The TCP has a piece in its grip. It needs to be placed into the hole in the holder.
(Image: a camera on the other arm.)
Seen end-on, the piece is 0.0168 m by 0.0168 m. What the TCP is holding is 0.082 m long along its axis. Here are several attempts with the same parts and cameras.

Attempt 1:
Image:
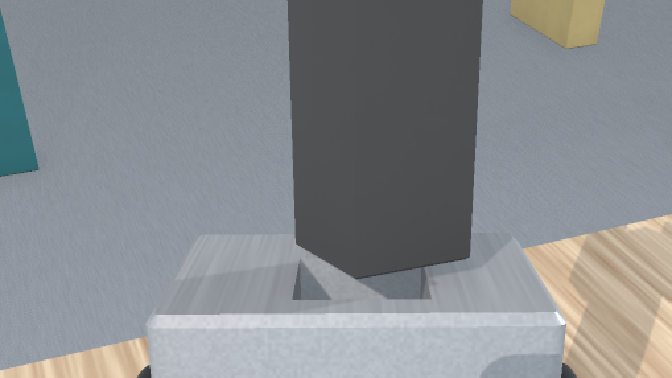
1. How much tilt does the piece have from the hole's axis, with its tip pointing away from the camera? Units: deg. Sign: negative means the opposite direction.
0.0

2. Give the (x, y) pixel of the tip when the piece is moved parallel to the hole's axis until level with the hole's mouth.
(380, 271)

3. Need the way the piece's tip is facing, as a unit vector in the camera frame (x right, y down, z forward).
[0.01, 0.91, 0.40]

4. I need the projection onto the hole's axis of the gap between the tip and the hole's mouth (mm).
2.6

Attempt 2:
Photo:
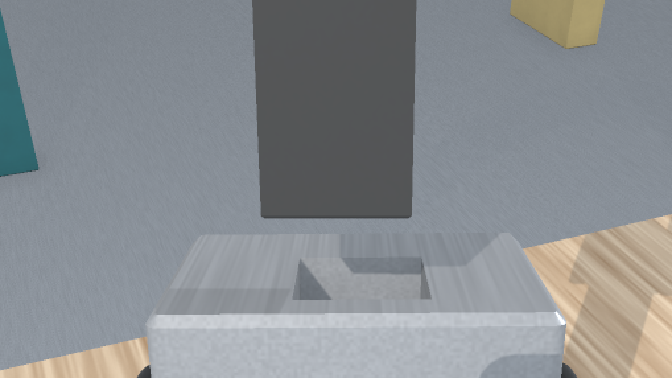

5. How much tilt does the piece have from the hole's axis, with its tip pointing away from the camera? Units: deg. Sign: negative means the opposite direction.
-3.0

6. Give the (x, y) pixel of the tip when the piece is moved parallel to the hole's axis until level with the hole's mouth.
(340, 290)

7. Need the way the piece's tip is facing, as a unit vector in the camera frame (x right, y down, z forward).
[0.01, 0.93, 0.36]

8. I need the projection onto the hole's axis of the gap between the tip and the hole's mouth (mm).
10.9

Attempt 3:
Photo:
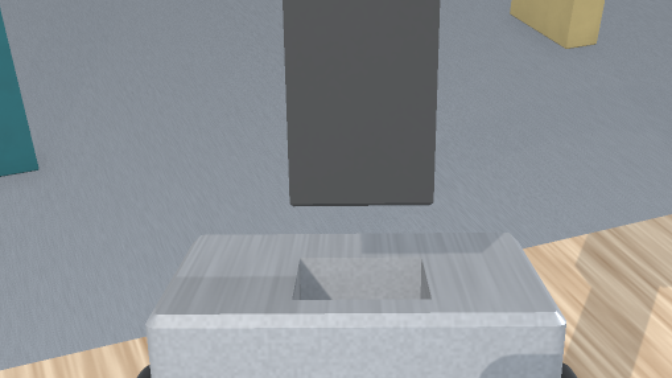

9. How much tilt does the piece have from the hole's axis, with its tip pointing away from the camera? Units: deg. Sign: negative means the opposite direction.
0.0

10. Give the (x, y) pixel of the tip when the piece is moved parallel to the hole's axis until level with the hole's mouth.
(361, 277)

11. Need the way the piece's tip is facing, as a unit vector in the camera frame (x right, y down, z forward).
[0.01, 0.91, 0.40]

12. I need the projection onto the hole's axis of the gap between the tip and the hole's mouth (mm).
11.5

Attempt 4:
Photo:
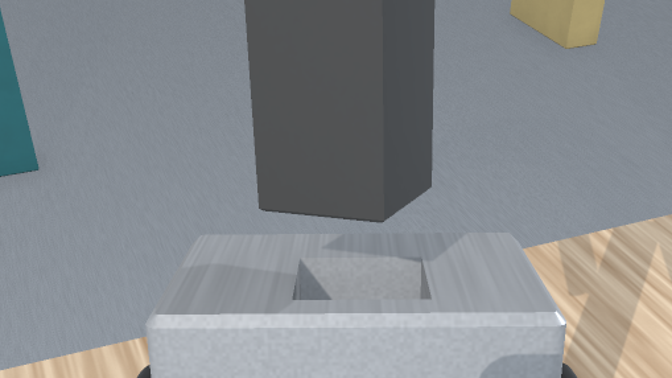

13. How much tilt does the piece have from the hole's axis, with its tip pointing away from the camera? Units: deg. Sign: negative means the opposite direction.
1.4

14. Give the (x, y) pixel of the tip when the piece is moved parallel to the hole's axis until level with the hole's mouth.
(348, 272)

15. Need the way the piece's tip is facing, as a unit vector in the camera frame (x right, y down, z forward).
[0.03, 0.90, 0.43]

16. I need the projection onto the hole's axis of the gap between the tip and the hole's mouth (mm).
9.7

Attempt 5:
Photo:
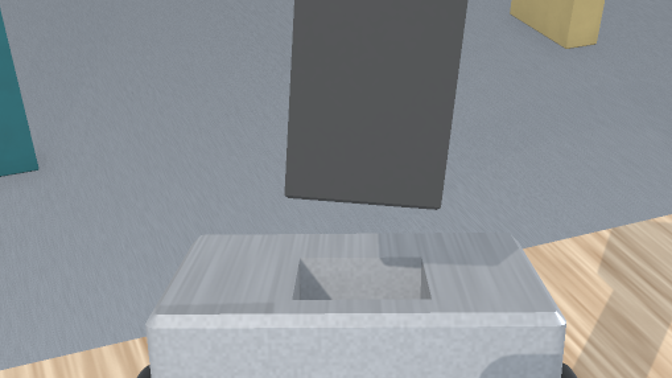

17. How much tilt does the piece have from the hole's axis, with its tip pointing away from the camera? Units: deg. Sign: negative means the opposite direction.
1.6

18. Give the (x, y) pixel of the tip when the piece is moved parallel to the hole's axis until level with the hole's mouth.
(362, 299)

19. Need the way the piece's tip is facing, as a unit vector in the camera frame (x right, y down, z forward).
[-0.08, 0.90, 0.43]

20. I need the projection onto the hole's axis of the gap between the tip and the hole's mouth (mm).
14.0

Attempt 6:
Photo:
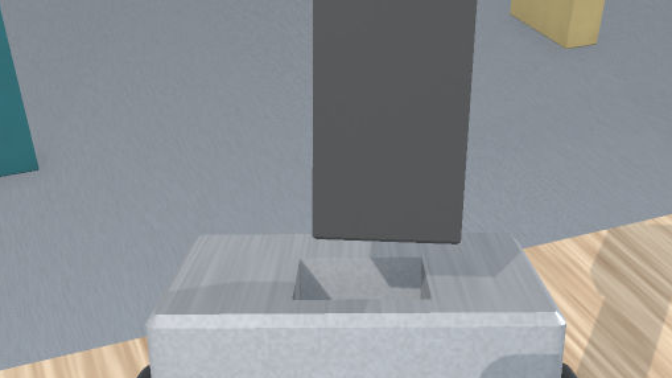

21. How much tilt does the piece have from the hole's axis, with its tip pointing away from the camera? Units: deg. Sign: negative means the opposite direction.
-2.5

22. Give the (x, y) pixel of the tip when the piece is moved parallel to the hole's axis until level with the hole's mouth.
(388, 289)

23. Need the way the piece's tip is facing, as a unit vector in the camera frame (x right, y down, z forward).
[-0.01, 0.93, 0.36]

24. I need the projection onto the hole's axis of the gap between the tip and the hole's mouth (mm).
8.1

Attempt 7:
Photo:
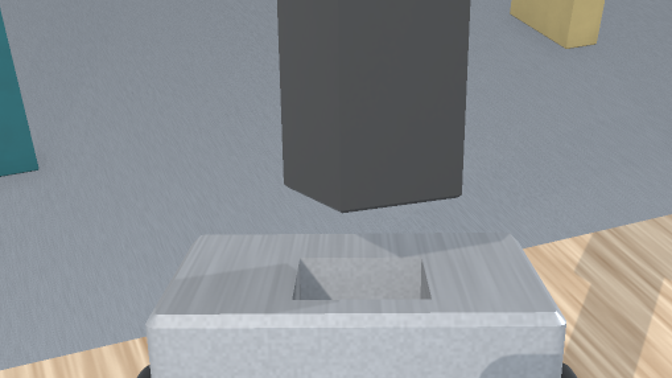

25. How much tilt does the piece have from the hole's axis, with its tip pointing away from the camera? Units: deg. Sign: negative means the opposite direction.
-0.5

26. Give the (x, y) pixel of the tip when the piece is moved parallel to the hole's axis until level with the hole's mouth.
(369, 272)

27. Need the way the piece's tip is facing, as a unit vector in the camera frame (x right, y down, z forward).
[0.01, 0.92, 0.40]

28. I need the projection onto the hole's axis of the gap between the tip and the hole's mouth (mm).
10.7

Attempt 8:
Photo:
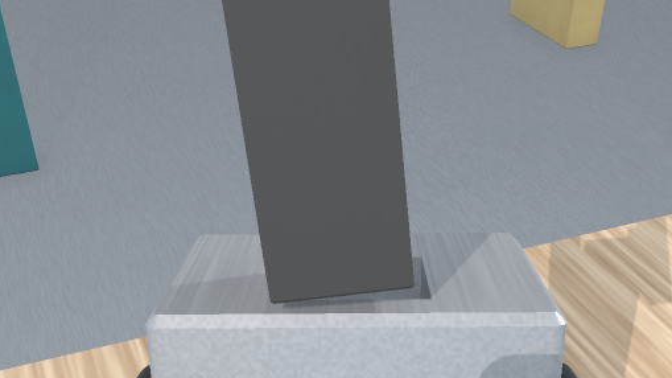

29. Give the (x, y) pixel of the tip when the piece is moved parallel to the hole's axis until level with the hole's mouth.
(342, 290)

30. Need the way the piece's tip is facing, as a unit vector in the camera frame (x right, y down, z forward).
[0.12, 0.91, 0.40]

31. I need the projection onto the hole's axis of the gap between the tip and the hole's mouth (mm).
2.2
